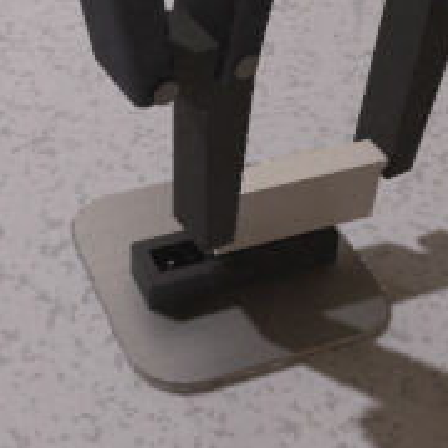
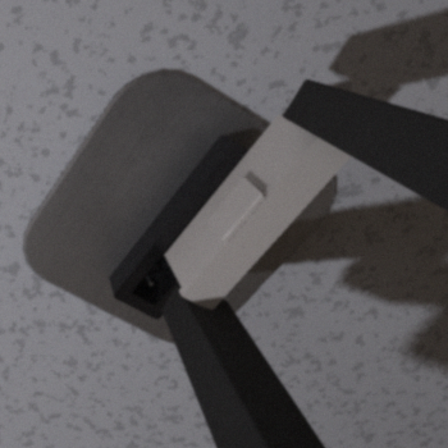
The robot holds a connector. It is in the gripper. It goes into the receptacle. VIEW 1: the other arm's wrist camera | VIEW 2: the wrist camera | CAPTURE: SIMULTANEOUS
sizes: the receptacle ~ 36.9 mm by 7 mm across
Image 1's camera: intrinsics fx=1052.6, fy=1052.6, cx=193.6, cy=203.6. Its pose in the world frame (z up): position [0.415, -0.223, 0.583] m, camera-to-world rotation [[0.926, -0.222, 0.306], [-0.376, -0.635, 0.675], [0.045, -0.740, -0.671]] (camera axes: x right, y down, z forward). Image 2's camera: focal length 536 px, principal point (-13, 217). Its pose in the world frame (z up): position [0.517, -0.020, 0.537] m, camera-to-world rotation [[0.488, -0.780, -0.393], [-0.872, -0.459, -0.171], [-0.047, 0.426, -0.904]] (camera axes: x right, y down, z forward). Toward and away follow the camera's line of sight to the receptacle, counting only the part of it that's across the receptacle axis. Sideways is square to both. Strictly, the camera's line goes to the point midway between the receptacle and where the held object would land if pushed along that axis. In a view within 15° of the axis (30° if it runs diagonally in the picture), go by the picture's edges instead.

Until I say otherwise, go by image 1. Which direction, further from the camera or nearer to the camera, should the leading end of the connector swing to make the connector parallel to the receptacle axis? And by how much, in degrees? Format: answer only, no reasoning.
0 deg

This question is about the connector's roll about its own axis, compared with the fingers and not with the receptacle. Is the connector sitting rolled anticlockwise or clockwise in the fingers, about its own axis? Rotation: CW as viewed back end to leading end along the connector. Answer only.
Clockwise

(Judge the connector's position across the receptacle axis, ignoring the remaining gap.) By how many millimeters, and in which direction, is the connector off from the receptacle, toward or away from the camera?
6.1 mm away from the camera

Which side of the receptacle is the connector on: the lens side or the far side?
the far side

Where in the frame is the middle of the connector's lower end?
(288, 225)

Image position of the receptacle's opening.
(236, 240)

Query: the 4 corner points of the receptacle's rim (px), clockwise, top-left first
(148, 250), (307, 210), (322, 231), (160, 273)

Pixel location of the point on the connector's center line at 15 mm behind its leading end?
(296, 172)

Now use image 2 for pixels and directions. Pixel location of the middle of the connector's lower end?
(230, 195)

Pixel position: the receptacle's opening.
(193, 239)

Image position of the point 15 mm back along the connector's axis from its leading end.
(259, 226)

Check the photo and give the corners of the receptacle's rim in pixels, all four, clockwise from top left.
(236, 163), (263, 179), (155, 305), (130, 292)

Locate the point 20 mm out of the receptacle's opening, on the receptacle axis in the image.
(225, 288)

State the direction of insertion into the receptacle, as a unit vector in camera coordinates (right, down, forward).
[0.05, -0.43, 0.90]

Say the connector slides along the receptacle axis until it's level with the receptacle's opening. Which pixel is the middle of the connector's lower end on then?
(229, 195)

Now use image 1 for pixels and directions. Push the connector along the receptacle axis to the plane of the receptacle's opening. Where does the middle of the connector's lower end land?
(288, 226)
